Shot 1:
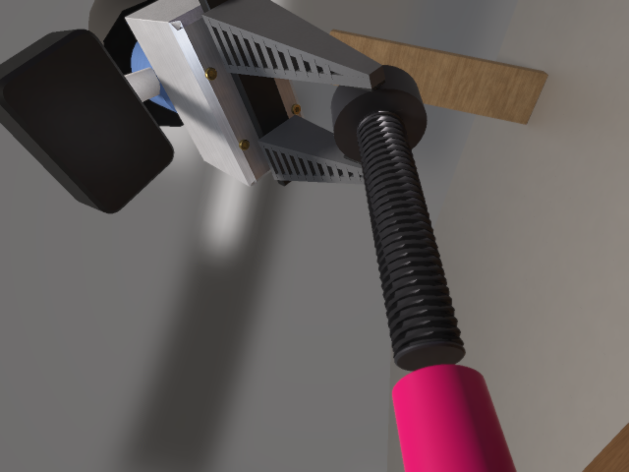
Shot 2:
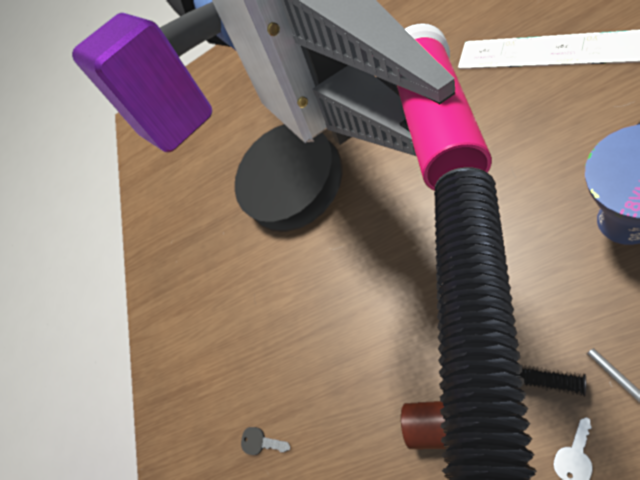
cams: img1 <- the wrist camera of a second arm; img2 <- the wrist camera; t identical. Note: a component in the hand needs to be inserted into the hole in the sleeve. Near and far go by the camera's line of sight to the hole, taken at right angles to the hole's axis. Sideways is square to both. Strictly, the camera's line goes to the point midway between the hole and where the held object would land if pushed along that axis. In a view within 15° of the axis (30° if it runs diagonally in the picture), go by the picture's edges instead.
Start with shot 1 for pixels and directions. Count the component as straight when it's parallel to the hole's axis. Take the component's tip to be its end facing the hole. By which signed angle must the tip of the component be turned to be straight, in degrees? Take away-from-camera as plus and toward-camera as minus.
-10°
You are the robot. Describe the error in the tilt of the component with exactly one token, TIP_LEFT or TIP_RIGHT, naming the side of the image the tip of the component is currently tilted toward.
TIP_LEFT
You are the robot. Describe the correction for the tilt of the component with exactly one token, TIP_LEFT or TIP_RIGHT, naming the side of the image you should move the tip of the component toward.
TIP_RIGHT
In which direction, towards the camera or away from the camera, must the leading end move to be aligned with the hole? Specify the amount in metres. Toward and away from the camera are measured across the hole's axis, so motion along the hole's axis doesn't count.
0.000 m
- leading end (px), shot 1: [430, 359]
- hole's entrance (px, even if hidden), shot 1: [437, 387]
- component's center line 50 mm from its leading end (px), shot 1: [393, 191]
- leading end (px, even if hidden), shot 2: [464, 187]
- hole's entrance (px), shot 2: [457, 170]
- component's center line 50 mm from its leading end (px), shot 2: [479, 369]
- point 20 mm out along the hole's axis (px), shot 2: [476, 225]
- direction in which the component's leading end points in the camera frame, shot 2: [0.13, -0.80, 0.59]
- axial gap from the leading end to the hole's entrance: 0.007 m
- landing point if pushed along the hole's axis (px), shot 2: [457, 170]
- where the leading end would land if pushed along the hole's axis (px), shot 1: [437, 388]
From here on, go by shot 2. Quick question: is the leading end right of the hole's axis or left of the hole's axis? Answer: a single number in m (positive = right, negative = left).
0.000
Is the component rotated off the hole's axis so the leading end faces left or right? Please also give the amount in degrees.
right, 10°
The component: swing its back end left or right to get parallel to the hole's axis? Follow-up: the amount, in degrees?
right, 10°
